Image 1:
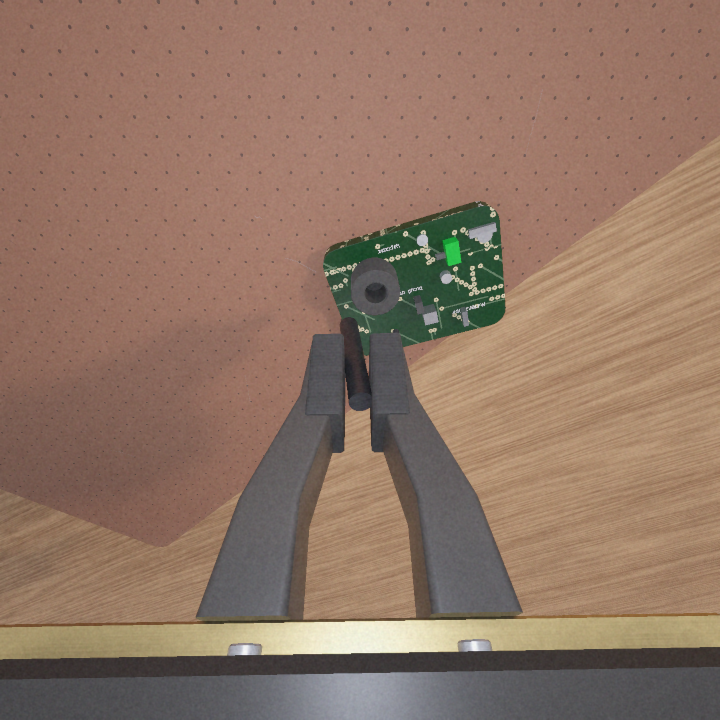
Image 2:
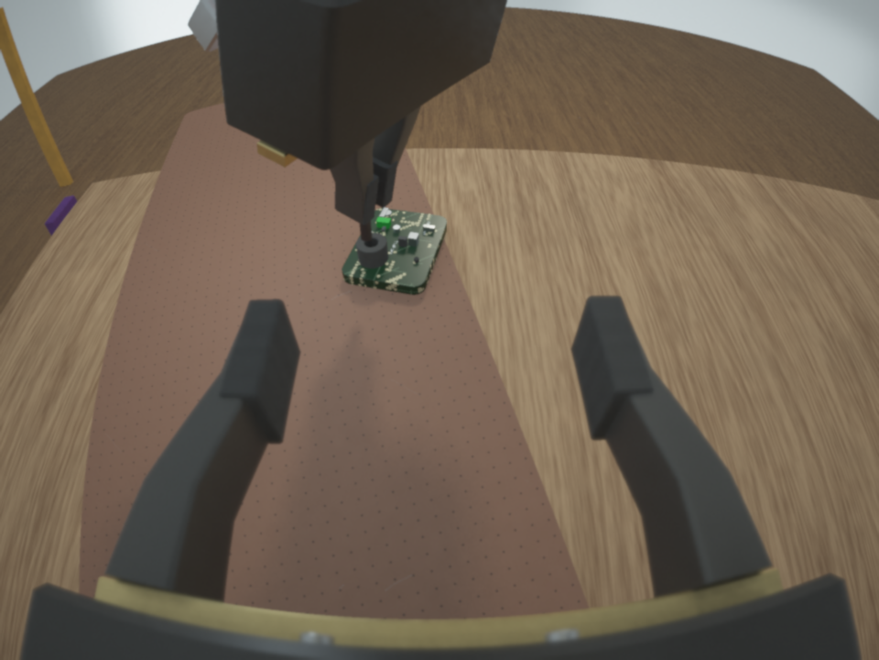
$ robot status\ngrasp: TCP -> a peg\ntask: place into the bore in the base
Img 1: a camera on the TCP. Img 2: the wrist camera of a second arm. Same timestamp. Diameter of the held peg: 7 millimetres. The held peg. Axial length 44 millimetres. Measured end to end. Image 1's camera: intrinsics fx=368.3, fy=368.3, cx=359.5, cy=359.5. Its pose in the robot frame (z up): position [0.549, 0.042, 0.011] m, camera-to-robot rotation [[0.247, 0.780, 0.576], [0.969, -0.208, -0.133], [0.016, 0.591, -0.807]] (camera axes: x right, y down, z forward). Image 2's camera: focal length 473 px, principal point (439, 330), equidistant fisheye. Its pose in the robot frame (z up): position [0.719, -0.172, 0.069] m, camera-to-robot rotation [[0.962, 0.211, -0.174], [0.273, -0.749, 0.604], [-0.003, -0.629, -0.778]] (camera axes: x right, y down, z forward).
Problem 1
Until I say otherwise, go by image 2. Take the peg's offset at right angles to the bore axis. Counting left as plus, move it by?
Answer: -2.5 mm

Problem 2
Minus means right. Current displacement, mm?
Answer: 2.5 mm

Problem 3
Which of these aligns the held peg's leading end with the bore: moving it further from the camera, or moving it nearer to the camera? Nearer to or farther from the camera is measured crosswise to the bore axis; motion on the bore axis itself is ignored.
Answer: Further
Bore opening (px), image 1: (375, 294)
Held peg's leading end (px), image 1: (348, 325)
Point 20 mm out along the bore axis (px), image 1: (378, 319)
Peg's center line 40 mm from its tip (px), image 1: (359, 392)
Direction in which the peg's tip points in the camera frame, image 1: [-0.10, -0.57, 0.82]
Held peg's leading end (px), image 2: (366, 238)
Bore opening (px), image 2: (371, 242)
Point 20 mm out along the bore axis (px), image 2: (367, 217)
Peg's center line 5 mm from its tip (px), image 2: (365, 231)
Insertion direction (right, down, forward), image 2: [0.00, 0.63, 0.78]
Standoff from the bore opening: 13.8 mm
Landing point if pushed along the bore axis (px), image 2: (369, 255)
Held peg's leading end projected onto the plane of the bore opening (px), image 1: (349, 307)
